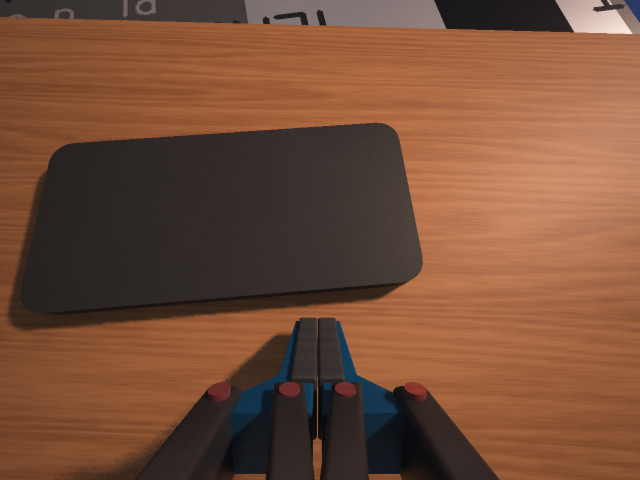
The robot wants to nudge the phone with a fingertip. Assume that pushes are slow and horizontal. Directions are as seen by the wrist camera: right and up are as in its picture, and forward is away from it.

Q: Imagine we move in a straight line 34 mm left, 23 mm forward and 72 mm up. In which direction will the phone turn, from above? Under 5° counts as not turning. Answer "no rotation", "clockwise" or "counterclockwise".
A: counterclockwise
